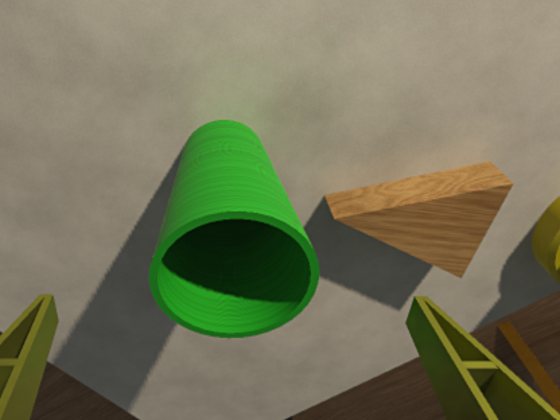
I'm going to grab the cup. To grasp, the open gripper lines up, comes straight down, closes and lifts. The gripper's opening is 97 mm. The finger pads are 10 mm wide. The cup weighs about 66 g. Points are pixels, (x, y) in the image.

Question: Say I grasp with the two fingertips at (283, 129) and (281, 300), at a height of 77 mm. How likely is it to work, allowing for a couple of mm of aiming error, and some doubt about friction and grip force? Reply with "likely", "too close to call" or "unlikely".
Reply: too close to call
